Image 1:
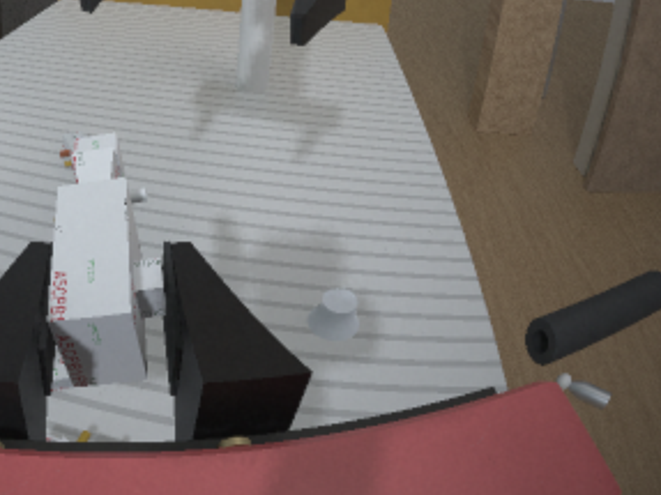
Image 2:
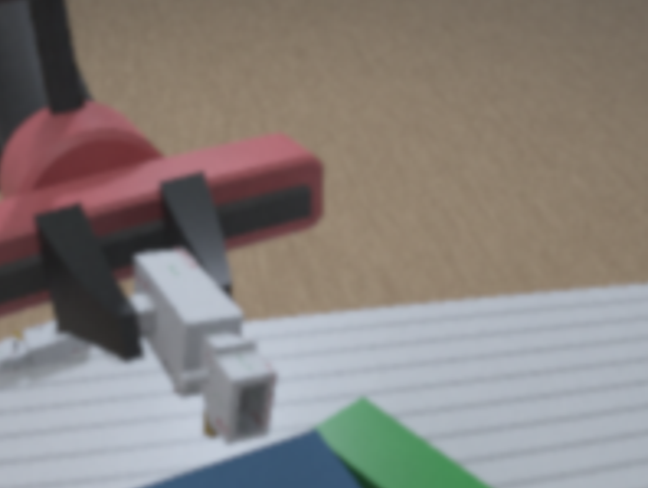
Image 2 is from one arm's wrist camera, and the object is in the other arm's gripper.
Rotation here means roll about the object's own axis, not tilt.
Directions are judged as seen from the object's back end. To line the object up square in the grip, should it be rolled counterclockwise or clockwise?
clockwise
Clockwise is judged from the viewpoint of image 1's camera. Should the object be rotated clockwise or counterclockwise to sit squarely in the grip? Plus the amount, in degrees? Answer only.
clockwise, 10.1 degrees
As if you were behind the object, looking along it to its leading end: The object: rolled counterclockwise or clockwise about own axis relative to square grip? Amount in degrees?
counterclockwise, 10.1 degrees
